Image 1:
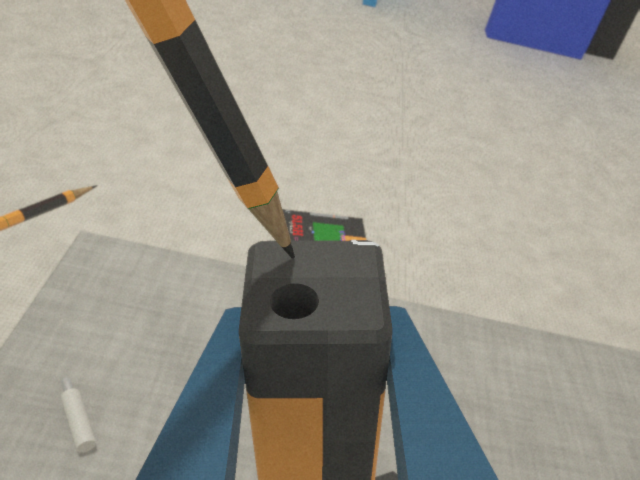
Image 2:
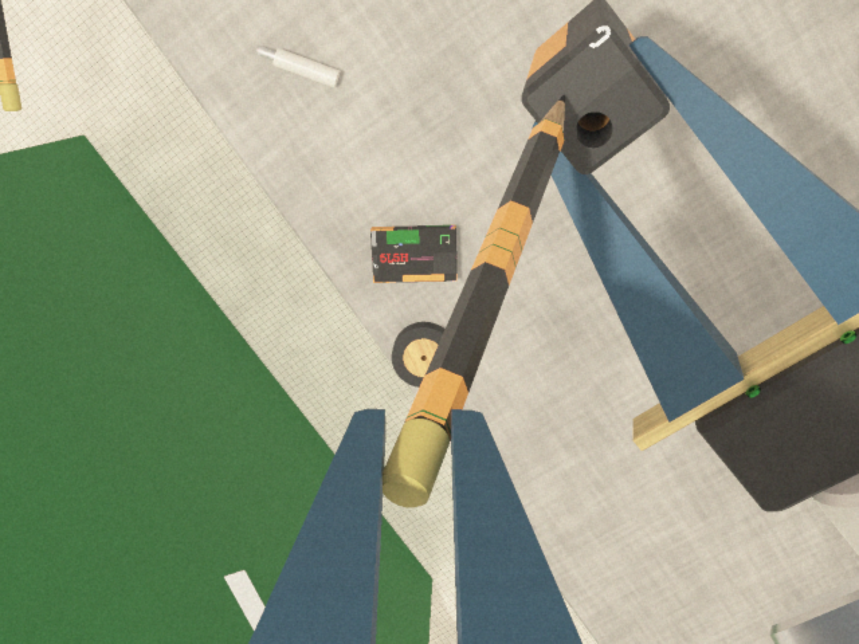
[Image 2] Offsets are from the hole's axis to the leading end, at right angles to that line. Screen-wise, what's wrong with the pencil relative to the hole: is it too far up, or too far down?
It's too far up on the screen.

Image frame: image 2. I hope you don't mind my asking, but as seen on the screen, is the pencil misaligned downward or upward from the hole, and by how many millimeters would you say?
Upward, 10 mm

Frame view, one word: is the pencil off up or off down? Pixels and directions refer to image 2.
up

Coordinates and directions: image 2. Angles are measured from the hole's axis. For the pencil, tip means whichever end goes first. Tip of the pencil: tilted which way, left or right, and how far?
9° to the right

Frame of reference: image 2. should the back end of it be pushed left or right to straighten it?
right

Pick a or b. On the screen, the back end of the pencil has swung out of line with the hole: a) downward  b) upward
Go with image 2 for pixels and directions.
a

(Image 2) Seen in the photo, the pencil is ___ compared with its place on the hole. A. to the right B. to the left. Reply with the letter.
B
